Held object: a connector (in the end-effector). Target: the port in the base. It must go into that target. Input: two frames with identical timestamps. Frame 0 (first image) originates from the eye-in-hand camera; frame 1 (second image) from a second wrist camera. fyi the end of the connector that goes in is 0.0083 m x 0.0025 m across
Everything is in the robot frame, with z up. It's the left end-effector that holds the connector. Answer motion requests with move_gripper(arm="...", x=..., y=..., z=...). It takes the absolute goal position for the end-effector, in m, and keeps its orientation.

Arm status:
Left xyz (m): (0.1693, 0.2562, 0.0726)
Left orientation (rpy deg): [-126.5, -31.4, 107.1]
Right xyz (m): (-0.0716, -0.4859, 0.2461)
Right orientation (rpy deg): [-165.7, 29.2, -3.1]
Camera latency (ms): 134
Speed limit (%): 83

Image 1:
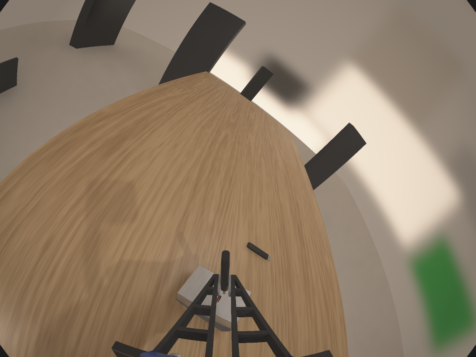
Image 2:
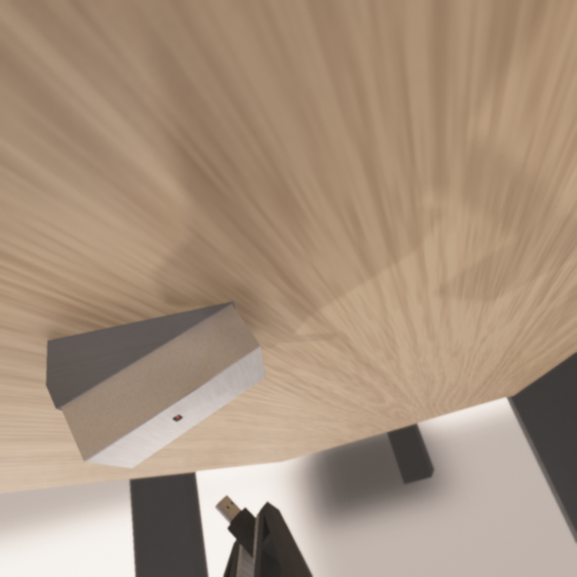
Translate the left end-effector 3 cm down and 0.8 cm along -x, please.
move_gripper(arm="left", x=0.1613, y=0.2562, z=0.0426)
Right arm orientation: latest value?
[-165.7, 29.2, -3.1]
